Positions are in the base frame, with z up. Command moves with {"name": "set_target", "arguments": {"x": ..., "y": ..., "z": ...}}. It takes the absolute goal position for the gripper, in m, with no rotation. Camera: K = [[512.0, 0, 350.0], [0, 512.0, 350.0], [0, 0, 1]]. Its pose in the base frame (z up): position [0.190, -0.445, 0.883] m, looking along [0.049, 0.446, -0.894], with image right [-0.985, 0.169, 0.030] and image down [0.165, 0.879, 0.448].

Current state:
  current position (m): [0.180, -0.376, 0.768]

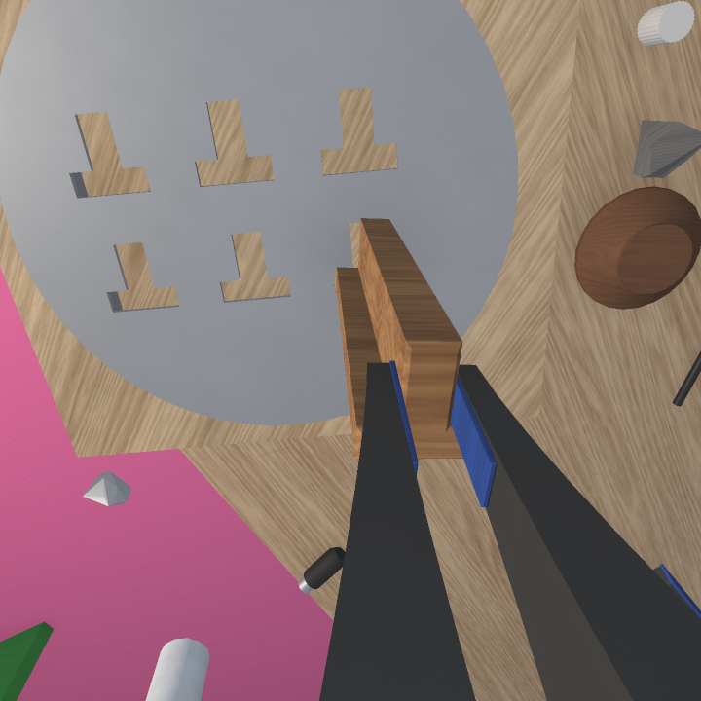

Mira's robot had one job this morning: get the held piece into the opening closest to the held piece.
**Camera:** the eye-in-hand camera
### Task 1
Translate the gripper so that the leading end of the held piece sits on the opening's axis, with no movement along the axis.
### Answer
{"name": "set_target", "arguments": {"x": 0.183, "y": -0.372, "z": 0.768}}
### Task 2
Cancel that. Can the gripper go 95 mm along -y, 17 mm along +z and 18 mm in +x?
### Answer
{"name": "set_target", "arguments": {"x": 0.198, "y": -0.471, "z": 0.785}}
